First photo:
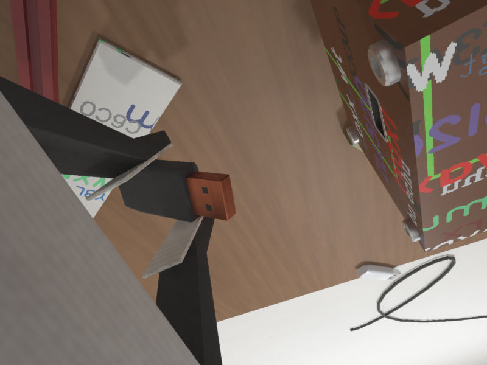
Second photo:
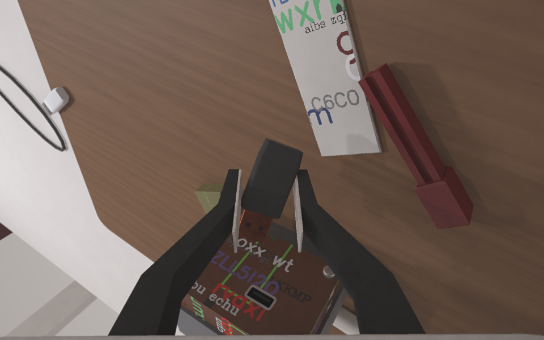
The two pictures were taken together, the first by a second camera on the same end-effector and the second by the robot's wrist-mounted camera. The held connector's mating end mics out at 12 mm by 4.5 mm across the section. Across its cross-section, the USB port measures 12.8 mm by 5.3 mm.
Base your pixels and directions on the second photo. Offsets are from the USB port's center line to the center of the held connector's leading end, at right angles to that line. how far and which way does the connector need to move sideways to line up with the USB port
3.8 mm right
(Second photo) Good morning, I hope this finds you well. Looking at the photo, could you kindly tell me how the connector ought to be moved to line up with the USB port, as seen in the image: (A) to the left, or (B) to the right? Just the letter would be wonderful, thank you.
B
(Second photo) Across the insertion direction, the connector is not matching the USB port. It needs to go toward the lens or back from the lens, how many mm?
Toward the lens, 2.6 mm.
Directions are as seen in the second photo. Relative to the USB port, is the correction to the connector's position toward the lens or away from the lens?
Toward the lens
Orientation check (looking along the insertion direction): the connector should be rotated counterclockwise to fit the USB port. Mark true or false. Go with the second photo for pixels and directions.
False
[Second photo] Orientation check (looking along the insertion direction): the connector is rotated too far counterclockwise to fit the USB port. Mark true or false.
True
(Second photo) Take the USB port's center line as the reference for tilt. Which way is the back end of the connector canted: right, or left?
It's canted right.
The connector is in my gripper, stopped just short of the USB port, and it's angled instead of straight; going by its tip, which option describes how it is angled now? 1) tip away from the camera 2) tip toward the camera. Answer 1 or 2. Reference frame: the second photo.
2
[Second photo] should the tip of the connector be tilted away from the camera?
yes
